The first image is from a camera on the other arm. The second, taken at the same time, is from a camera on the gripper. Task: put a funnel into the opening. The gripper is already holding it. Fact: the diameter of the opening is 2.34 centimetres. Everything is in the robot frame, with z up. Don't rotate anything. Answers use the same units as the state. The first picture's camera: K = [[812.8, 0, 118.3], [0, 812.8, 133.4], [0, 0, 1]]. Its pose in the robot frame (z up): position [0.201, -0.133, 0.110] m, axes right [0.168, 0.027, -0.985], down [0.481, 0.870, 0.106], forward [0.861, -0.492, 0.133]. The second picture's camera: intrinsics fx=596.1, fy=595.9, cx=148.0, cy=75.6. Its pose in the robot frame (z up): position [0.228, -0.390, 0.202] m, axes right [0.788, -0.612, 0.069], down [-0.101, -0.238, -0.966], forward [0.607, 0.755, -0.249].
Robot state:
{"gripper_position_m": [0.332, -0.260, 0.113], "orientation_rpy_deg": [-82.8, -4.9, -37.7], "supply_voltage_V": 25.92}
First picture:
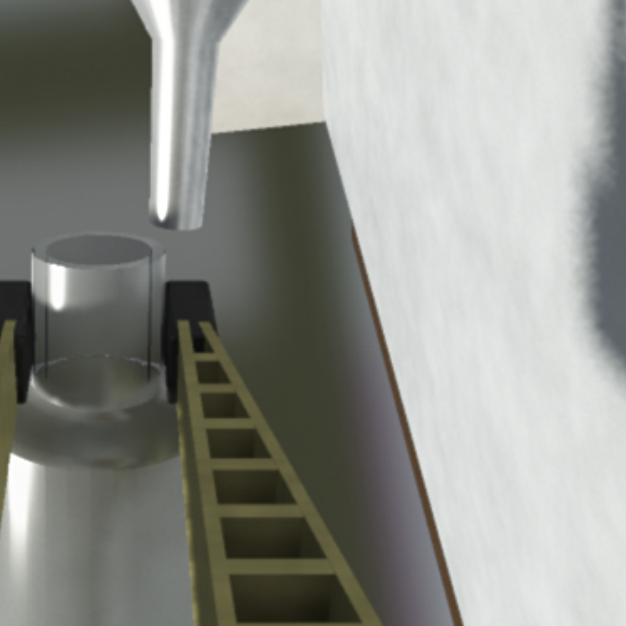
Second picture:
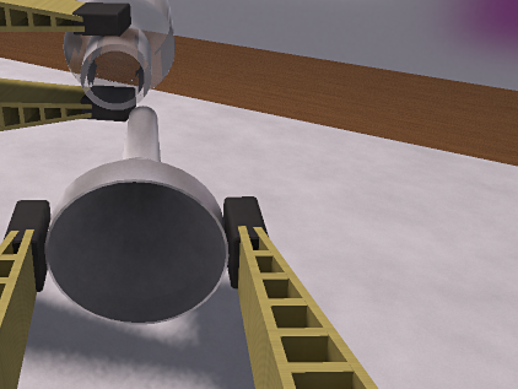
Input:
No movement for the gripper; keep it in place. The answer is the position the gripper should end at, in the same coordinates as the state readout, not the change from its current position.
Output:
[0.332, -0.260, 0.113]
